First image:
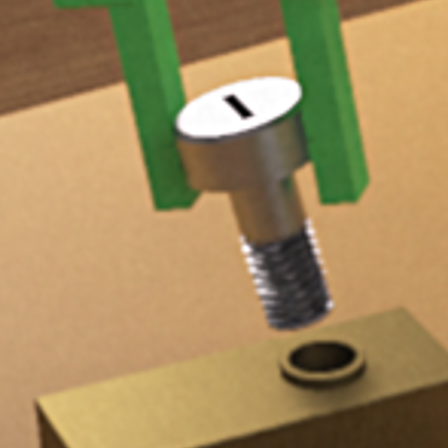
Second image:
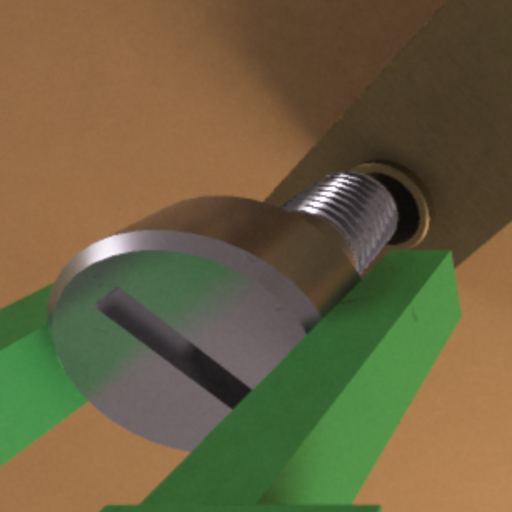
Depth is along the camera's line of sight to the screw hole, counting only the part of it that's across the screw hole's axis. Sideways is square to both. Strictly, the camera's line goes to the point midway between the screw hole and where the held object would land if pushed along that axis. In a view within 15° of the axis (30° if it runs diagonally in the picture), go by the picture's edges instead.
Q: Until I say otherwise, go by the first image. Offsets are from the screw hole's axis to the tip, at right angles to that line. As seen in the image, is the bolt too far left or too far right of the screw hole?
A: Too far left
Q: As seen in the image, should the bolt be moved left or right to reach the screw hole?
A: Right
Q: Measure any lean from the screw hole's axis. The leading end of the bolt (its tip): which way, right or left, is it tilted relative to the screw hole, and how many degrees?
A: Right, 12°
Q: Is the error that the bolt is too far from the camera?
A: No
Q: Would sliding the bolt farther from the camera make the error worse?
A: No
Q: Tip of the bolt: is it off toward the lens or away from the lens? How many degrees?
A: Toward the lens, 3°
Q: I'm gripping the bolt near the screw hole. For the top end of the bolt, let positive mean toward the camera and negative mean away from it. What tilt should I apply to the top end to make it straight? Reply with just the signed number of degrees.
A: 3
